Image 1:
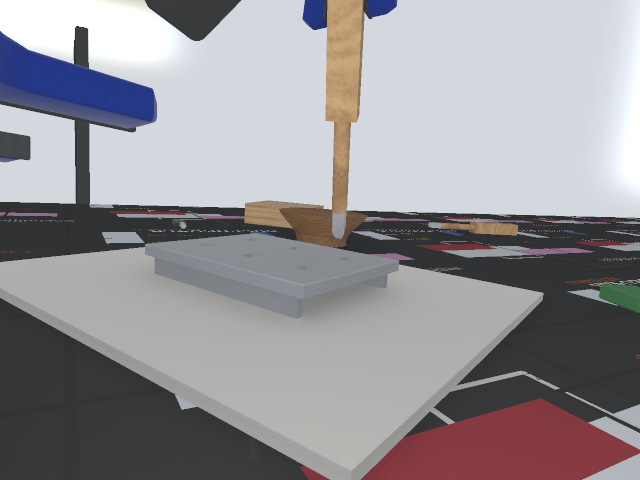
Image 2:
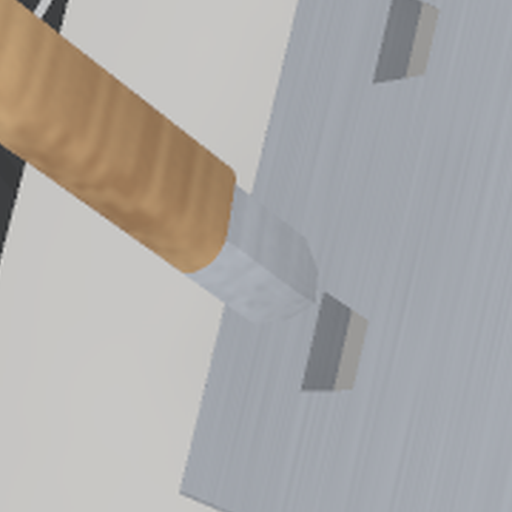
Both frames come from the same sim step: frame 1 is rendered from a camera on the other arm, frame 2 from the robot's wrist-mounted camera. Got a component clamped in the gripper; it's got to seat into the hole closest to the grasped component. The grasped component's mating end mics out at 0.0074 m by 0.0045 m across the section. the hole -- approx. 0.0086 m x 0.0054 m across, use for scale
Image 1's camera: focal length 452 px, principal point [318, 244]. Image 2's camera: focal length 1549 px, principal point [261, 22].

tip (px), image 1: [338, 236]
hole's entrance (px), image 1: [348, 258]
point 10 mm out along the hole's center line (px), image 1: [350, 233]
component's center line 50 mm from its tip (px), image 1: [343, 101]
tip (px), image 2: [304, 292]
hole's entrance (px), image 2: [336, 347]
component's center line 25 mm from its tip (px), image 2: [77, 122]
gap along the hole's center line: 8.8 mm
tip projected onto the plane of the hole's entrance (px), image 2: [372, 306]
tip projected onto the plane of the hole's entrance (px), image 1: [336, 258]
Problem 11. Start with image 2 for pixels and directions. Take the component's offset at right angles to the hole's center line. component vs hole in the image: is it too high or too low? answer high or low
high
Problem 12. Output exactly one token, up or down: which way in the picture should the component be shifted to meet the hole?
down
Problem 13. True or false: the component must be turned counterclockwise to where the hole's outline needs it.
False
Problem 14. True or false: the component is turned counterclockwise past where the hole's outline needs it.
True
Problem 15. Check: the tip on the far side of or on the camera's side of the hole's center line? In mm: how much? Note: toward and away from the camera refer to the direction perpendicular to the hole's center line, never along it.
camera's side, 3.0 mm
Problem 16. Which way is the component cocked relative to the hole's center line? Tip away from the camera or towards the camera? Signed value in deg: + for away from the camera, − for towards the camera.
-9
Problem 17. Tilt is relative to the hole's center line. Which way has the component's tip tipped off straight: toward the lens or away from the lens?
Toward the lens, by 9°.
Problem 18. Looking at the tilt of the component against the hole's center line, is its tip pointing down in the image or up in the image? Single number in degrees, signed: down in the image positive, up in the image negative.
19
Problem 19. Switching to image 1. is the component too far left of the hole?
yes
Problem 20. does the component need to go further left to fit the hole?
no
